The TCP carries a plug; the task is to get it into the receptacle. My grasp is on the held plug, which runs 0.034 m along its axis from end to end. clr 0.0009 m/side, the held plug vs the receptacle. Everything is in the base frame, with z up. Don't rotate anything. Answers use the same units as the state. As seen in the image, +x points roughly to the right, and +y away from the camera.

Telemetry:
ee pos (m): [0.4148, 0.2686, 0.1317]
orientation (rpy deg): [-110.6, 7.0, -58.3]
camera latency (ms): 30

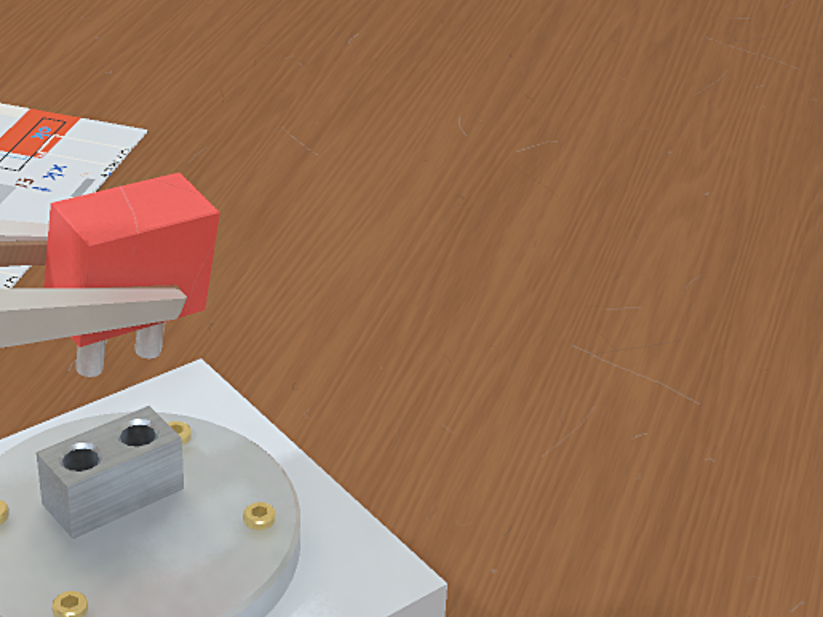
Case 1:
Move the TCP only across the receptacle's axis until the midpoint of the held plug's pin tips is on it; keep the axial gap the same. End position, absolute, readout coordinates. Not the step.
[0.4120, 0.2670, 0.1317]
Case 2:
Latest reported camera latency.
30 ms
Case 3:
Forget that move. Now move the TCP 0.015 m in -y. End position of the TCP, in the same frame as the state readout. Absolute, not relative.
[0.4148, 0.2536, 0.1317]
